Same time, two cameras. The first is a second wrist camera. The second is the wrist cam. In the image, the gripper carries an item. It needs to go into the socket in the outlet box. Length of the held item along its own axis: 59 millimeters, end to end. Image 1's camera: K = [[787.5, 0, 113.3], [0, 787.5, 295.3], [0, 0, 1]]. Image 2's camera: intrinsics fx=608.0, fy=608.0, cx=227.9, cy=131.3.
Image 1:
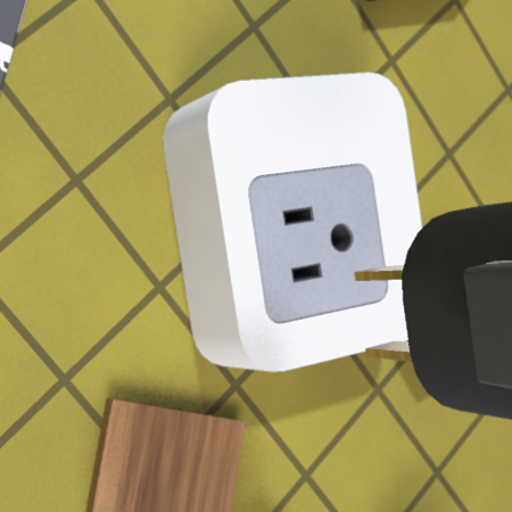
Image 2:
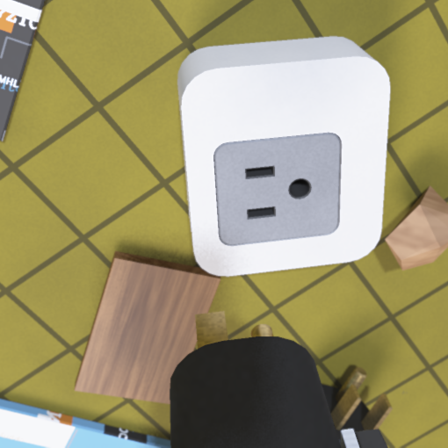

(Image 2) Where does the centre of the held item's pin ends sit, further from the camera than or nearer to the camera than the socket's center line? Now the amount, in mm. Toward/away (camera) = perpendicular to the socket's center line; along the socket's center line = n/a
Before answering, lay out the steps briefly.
Image 2: tip at [234, 333], socket at [279, 191]
Image 1: tip at [397, 305], socket at [321, 241]
Let g be the gap along the axis, d the offset away from image 2's camera, and s the offset to the right in image 2
s ≈ -20.4 mm
In image 2 it looks 25.3 mm out along the axis: 0.52 g + 0.85 d + 0.1 s = 25.3
In image 1 it looks 12.4 mm across the axis (down is positive): 0.97 d - 0.24 s = 12.4
Solving: g = 39.9 mm, d = 7.7 mm
Final answer: 7.7 mm further
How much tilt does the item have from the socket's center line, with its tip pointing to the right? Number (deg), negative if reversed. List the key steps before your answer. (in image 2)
Tip at [234, 333]
20 mm back along its center line: [246, 408]
If it were straight, that would be at [249, 407]
The difference has a component of 2.8 px to the left
At about 5.24 px/mm, that's 2.8 / 5.24 = 0.5 mm
Its rear end leans asin(0.5 / 20) = 1° that way, so its tip points to the right
Final answer: 1
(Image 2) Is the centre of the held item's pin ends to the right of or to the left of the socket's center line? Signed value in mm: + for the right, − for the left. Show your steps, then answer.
Tip at [234, 333], socket at [279, 191]
Gap along the axis ≈ 39.8 mm
Pushed straight in, it lands at [215, 234]
Its miss has a component of 73.3 px to the left
Scale that way ≈ 3.6 px/mm
Offset = 73.3 / 3.6 = 20.4 mm
Final answer: -20.4
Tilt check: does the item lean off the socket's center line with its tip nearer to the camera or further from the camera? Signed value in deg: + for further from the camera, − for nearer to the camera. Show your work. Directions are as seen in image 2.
If it were straight, the item would be seen about 42° from end-on
It's seen about 43° from end-on
Its rear end leans 43 - 42 = 1° further from the camera, so its tip points nearer to the camera
Final answer: -1
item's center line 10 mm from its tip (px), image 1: [443, 306]
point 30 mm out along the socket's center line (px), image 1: [423, 228]
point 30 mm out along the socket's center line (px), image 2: [305, 254]
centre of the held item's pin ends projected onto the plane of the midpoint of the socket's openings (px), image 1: [261, 307]
